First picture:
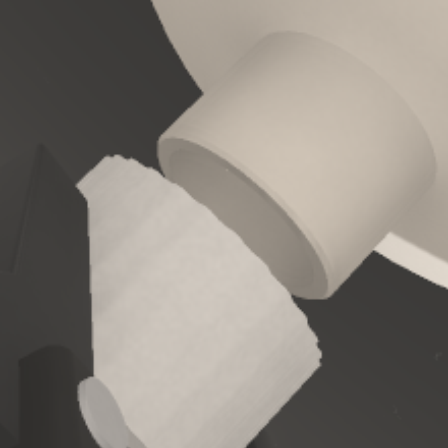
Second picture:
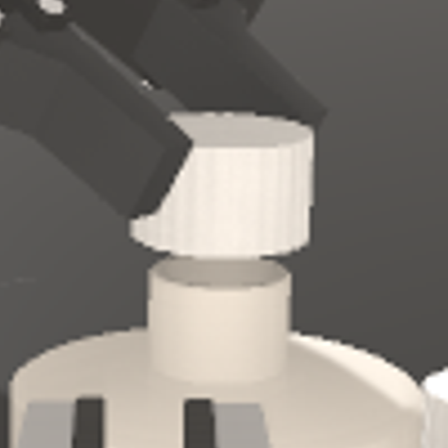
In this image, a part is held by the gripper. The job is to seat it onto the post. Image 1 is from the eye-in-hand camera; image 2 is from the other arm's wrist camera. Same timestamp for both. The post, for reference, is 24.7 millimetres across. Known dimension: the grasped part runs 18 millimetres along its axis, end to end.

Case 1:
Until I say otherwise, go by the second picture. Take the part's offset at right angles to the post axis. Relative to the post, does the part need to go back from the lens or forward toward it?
Forward toward the lens, 1 mm.
